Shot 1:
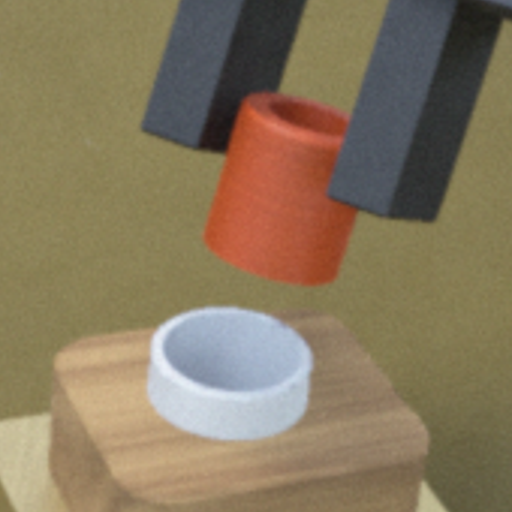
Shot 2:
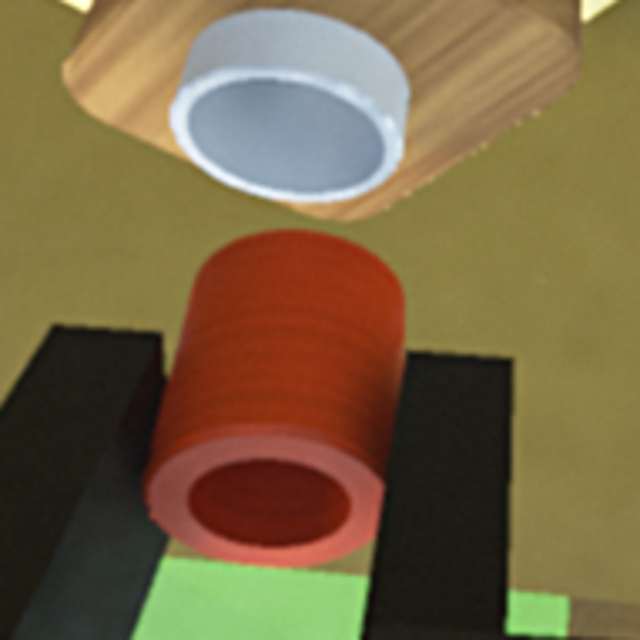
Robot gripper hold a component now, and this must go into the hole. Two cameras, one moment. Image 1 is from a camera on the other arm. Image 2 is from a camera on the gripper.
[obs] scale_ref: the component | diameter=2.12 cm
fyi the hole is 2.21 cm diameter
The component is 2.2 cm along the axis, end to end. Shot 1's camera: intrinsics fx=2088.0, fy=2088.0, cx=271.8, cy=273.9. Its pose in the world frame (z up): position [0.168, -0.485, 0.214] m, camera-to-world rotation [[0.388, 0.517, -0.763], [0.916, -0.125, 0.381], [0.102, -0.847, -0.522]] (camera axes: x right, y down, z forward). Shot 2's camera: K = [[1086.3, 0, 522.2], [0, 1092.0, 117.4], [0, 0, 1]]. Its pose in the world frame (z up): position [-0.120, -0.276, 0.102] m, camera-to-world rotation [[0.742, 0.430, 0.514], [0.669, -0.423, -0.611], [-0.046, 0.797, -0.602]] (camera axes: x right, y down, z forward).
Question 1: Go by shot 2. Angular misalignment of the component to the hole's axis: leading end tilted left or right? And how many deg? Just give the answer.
1 deg left
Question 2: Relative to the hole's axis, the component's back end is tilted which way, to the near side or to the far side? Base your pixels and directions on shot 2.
near side
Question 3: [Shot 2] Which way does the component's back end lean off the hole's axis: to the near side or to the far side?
near side
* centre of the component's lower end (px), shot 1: (270, 254)
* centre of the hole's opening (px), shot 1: (232, 350)
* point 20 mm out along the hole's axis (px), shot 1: (244, 241)
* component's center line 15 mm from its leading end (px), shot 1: (299, 163)
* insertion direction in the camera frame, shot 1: [-0.10, 0.85, 0.52]
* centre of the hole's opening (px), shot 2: (286, 140)
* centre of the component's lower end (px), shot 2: (300, 304)
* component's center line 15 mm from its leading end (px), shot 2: (280, 433)
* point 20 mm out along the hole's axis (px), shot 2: (251, 303)
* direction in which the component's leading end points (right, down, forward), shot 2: [-0.04, -0.63, 0.78]
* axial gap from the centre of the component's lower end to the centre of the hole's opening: 19.6 mm
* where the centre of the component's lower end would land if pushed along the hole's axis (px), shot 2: (329, 144)
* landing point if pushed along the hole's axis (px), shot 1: (257, 361)
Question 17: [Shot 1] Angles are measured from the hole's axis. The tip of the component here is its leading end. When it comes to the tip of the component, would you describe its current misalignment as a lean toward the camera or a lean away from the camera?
Toward
